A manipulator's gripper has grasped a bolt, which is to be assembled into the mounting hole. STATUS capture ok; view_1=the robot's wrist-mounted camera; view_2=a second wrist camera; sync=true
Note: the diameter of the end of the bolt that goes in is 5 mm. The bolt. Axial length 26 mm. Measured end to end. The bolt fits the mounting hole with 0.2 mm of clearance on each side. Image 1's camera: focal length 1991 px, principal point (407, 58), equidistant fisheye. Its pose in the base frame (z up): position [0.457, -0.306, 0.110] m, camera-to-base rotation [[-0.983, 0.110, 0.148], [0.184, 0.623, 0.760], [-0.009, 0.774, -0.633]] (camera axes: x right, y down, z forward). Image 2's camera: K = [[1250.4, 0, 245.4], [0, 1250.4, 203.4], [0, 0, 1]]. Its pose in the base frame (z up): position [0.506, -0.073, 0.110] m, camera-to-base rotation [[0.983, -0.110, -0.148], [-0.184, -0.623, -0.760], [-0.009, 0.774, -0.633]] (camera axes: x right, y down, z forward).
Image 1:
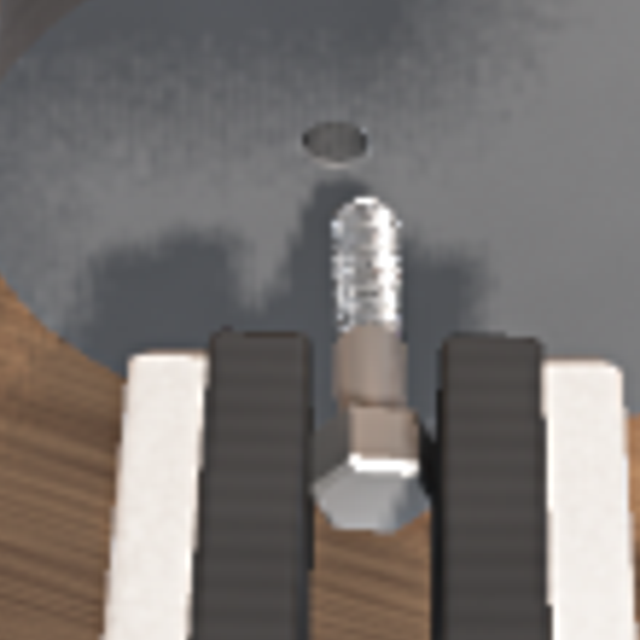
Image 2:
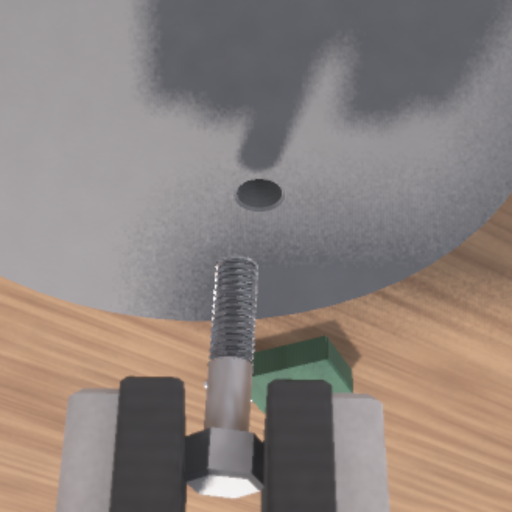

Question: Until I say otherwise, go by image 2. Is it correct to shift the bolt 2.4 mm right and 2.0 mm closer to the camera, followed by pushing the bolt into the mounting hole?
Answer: No. Swing the bolt's rear end 3° right and 9° closer to the camera, pivoting on its leading end. Then make that move, and guide it straight in.
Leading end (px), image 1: (364, 220)
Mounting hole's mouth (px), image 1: (336, 145)
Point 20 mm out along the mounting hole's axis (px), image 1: (328, 365)
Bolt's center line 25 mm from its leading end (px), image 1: (374, 489)
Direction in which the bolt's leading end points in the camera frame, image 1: [-0.04, -0.66, 0.75]
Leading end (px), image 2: (237, 264)
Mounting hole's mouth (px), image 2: (259, 195)
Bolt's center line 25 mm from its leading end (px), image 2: (223, 477)
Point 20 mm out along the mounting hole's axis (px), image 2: (259, 339)
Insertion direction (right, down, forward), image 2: [0.01, -0.77, 0.63]
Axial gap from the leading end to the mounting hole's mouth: 8.6 mm
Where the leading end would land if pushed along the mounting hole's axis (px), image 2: (238, 206)
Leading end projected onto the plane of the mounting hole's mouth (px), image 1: (367, 130)

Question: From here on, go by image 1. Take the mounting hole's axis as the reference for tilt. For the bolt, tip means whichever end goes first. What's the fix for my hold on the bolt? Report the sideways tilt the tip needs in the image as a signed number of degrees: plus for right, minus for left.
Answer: 2°
